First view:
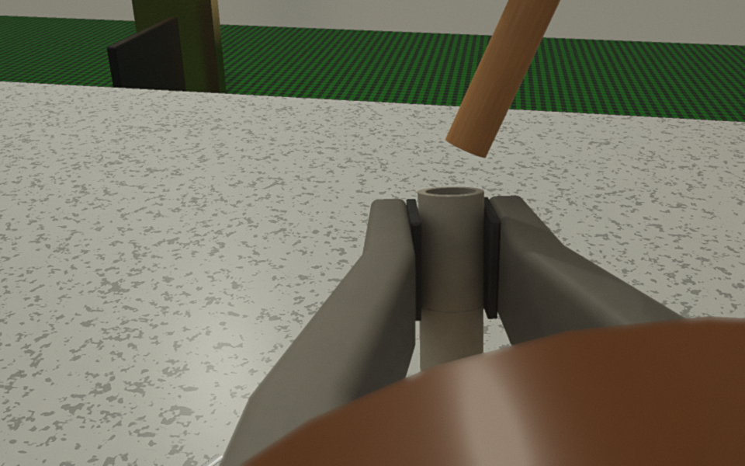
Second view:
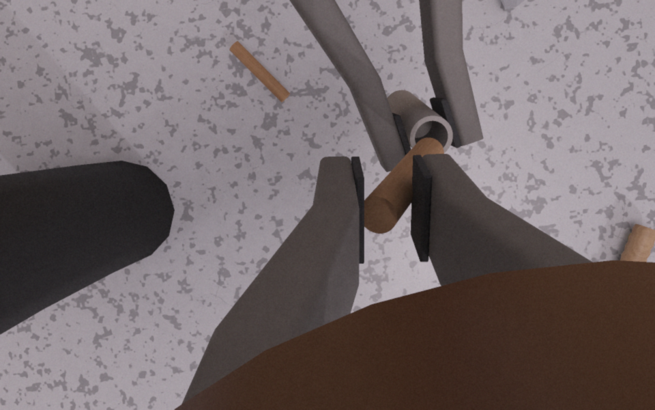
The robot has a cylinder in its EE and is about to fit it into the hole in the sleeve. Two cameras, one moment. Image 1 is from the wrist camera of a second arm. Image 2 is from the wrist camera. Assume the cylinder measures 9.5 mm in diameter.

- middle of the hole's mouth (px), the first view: (450, 191)
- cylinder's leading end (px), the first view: (465, 148)
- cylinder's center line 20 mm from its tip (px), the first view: (506, 59)
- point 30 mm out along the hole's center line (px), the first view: (450, 46)
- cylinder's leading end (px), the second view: (428, 152)
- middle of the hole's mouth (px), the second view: (431, 137)
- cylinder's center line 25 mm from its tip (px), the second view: (409, 176)
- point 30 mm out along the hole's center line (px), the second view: (455, 160)
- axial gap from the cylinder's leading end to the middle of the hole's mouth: 8.9 mm
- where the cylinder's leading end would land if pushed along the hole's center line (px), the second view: (423, 145)
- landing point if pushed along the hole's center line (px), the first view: (465, 189)
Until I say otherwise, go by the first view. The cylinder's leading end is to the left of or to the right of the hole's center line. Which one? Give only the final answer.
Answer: right
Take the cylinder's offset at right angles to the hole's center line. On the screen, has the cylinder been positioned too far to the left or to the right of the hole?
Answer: It has been positioned too far to the right.
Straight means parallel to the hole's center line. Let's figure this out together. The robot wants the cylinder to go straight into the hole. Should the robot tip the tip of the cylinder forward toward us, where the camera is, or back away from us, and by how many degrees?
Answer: Forward toward us, 3 degrees.
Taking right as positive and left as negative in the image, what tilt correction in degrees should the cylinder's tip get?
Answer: 25°
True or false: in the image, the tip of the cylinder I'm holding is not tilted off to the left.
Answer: False
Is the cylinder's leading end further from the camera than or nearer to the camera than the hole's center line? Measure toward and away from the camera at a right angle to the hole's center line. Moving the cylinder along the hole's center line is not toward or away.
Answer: further
